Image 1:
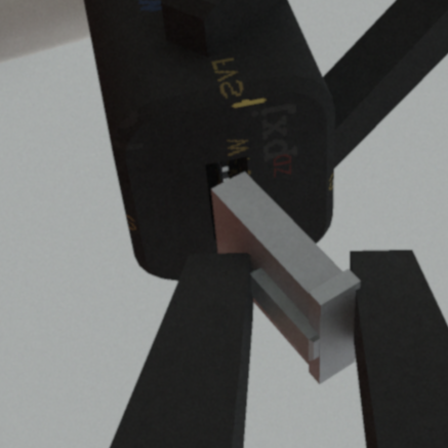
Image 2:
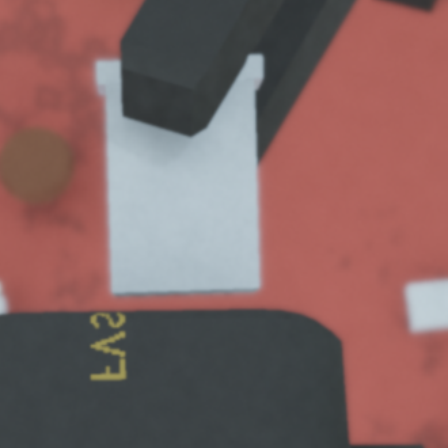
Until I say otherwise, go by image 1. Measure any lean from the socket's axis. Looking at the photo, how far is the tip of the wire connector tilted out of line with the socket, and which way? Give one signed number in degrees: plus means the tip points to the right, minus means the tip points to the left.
-21°

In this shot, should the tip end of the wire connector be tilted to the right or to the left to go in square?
It should be tilted to the right.

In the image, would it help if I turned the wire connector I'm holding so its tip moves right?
Yes

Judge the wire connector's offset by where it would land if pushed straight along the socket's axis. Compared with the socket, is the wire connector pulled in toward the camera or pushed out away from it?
Pulled in

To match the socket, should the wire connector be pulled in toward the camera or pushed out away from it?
Pushed out
